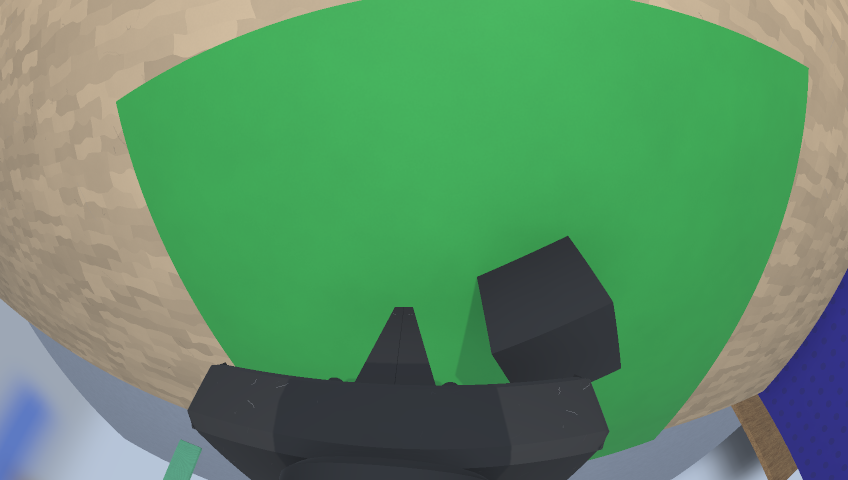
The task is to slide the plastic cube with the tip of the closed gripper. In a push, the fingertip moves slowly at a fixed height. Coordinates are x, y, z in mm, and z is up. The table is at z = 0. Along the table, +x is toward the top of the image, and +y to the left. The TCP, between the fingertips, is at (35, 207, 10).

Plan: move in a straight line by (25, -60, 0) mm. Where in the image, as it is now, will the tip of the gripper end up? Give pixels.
(546, 271)

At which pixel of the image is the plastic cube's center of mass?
(550, 323)

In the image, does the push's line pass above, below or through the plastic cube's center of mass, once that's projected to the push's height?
Above it

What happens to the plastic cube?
It slides, and turns clockwise by about 50° (seen from above).

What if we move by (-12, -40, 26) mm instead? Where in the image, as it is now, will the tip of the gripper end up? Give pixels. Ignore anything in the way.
(496, 377)
